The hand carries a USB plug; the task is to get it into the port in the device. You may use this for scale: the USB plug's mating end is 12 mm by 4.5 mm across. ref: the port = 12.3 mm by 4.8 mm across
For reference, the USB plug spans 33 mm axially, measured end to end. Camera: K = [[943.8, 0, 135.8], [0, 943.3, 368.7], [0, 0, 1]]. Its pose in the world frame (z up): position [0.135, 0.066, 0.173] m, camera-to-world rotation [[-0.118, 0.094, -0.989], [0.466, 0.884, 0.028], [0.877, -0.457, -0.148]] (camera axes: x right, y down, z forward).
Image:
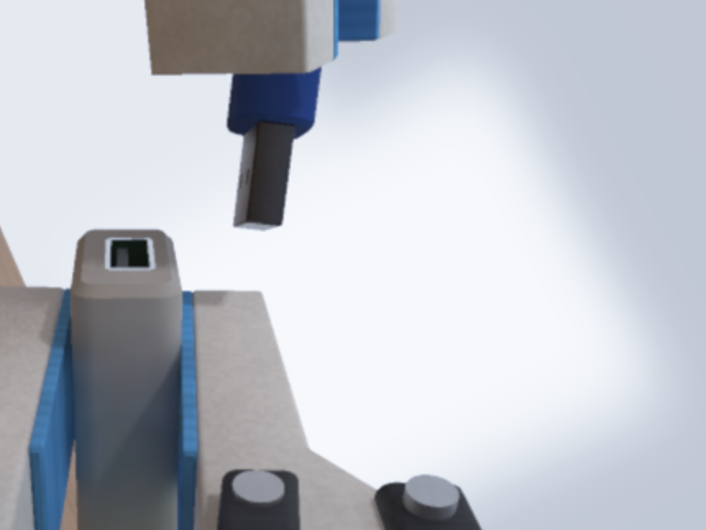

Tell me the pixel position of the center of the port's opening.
[129, 253]
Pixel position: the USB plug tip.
[256, 227]
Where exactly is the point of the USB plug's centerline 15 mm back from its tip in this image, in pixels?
[271, 105]
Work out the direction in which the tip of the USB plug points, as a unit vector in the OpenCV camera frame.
[-0.11, 0.99, 0.09]
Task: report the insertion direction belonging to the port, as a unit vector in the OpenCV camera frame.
[0.00, 0.91, 0.41]
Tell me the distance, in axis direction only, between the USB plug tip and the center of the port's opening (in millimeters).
3 mm
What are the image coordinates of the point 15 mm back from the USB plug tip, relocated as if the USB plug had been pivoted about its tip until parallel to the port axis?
[262, 103]
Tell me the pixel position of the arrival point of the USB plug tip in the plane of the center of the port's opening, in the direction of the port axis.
[255, 249]
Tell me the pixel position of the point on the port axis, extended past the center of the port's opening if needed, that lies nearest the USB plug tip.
[129, 231]
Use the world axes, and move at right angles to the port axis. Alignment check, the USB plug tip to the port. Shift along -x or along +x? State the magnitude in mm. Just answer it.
+x, 4 mm
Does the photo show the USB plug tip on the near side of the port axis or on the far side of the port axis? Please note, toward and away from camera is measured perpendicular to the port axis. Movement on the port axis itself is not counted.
far side
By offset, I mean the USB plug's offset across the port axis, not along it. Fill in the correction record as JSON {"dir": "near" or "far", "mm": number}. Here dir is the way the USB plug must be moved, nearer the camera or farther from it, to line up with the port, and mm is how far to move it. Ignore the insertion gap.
{"dir": "near", "mm": 3}
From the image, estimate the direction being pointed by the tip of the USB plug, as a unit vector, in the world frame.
[0.02, 0.83, -0.56]
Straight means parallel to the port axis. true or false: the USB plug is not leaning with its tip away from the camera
true
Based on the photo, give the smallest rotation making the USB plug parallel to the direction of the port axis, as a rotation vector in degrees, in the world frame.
[4, 11, 16]
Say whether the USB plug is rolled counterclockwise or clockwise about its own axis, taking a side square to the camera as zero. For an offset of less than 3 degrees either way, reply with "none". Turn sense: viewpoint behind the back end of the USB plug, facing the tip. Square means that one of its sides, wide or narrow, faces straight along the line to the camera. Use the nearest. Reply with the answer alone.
counterclockwise
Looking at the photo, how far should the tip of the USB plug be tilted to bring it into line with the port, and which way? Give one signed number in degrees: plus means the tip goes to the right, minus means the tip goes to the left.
5°
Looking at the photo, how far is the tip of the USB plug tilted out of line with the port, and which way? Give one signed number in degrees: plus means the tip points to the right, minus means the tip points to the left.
-5°
